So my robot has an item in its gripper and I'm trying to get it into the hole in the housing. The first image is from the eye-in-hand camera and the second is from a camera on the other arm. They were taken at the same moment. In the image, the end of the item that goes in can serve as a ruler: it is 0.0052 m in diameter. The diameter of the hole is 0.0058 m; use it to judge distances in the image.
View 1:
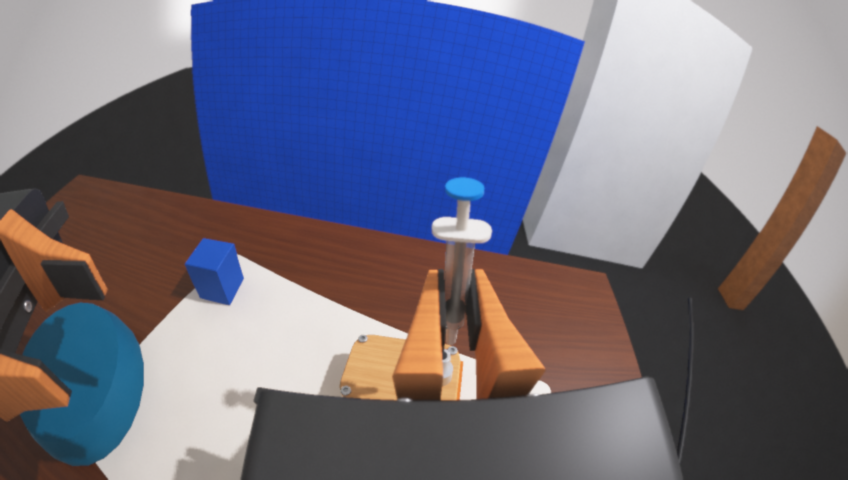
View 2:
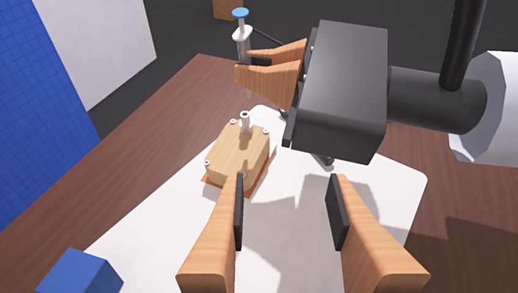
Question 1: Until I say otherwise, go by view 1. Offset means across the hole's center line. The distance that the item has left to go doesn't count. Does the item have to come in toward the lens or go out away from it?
out
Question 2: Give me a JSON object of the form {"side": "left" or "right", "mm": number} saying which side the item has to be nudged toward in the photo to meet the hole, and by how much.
{"side": "left", "mm": 3.7}
